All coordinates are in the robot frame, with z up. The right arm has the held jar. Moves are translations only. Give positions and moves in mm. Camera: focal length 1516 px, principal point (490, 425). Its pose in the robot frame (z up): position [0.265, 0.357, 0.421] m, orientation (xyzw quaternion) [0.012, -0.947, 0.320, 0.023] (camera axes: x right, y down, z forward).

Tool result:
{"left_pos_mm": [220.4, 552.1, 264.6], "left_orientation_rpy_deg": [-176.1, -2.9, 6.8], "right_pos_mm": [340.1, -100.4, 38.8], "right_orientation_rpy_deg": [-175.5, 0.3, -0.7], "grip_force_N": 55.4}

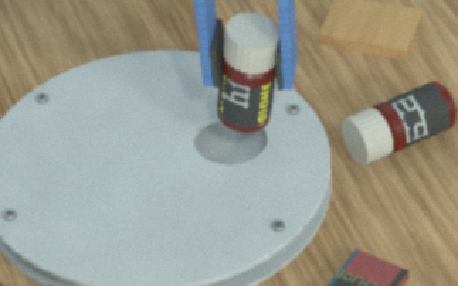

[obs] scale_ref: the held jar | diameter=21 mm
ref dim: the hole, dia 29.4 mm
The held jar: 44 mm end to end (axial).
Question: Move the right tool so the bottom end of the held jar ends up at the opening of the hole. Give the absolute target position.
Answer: [346.6, -103.2, 24.2]
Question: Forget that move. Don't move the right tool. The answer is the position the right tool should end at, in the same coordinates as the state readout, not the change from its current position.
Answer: [340.1, -100.4, 38.8]
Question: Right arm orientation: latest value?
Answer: [-175.5, 0.3, -0.7]
